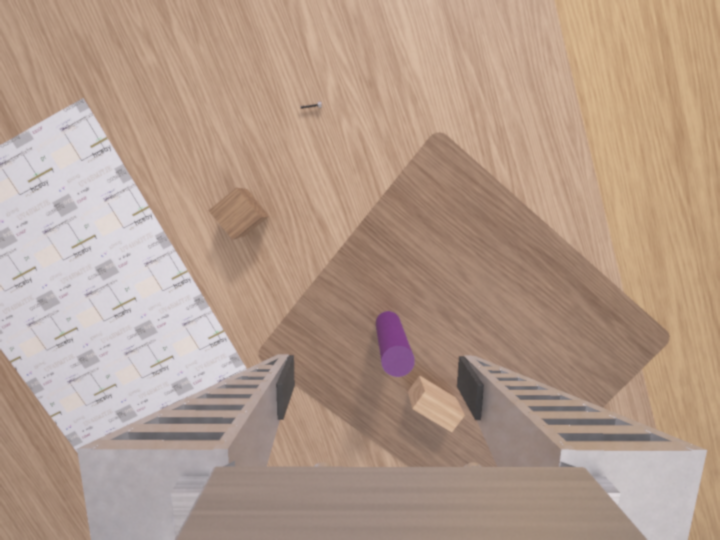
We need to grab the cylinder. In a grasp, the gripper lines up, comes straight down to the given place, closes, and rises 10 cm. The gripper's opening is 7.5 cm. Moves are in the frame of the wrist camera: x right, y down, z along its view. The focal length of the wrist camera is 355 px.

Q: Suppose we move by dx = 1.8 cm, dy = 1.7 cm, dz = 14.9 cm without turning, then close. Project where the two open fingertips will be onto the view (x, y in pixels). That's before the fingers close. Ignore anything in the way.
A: (346, 342) and (431, 342)

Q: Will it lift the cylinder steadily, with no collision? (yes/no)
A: yes
